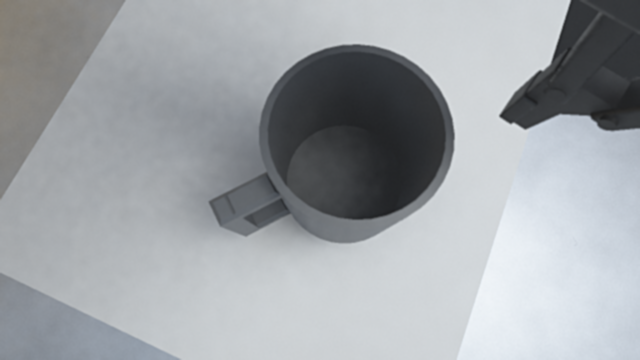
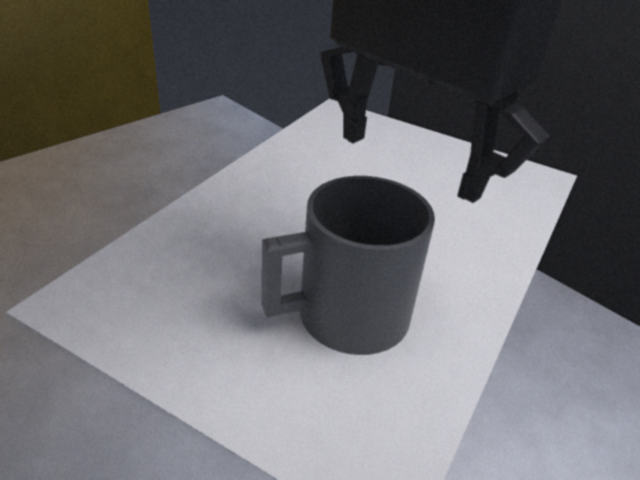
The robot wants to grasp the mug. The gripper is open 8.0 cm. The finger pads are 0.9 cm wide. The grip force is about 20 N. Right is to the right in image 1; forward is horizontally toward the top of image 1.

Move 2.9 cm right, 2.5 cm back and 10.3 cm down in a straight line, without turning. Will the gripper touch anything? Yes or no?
Yes
